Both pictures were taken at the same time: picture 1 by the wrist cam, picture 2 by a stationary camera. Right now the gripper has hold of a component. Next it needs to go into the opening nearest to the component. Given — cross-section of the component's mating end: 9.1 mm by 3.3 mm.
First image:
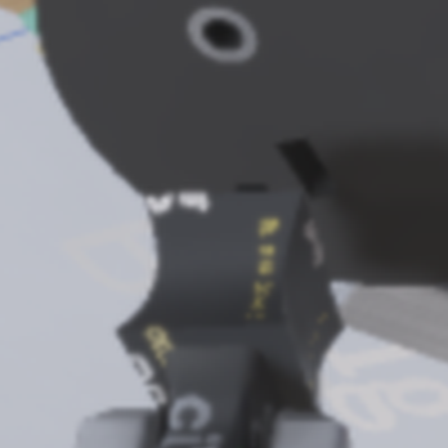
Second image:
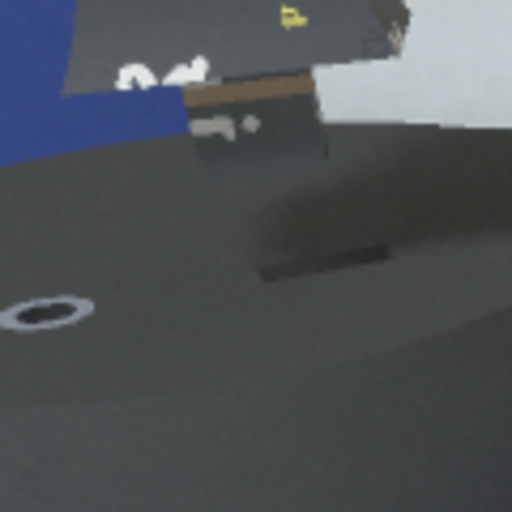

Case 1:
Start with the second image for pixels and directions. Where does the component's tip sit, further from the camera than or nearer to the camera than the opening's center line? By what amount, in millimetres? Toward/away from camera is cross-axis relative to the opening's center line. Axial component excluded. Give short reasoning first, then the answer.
The second image: tip at (267, 171), opening at (325, 263)
The first image: tip at (260, 210), opening at (308, 169)
Let g be the gap along the axis, d the offset away from the second image's camera, and s the offset to the right in the second image
s ≈ -2.8 mm
In the second image it looks 7.2 mm out along the axis: 0.96 g + 0.29 d = 7.2
In the first image it looks -4.5 mm across the axis (right is positive): 0.9 d + 0.44 s = -4.5
Solving: g = 8.6 mm, d = -3.6 mm
Final answer: nearer, 3.6 mm

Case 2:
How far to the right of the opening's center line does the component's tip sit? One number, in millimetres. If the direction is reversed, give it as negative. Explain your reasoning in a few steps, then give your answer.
Tip at (267, 171), opening at (325, 263)
Gap along the axis ≈ 8.6 mm
Pushed straight in, it lands at (290, 282)
Its miss has a component of 38.1 px to the left
Scale that way ≈ 13.56 px/mm
Offset = 38.1 / 13.56 = 2.8 mm
Final answer: -2.8

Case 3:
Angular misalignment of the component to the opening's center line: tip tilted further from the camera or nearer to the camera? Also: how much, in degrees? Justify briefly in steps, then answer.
If it were straight, the component would be seen about 74° from end-on
It's seen about 78° from end-on
Its rear end leans 78 - 74 = 4° further from the camera, so its tip points nearer to the camera
Final answer: nearer, 4°

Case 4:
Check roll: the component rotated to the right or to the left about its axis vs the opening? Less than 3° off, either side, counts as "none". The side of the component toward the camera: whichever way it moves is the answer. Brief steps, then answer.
Across its tip, its midline runs from (208, 178) to (326, 164)
Matched to the opening, that would run from (208, 181) to (325, 161)
So it's rolled about 14° to the left
Final answer: left

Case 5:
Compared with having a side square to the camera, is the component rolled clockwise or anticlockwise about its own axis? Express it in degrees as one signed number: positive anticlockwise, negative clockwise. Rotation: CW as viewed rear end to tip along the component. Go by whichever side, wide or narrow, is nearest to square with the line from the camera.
-7
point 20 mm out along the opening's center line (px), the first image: (282, 301)
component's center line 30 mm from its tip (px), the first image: (227, 428)
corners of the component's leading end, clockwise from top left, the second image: (210, 173), (327, 159), (324, 169), (206, 183)
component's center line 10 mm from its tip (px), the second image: (238, 35)
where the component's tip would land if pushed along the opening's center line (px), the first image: (272, 155)
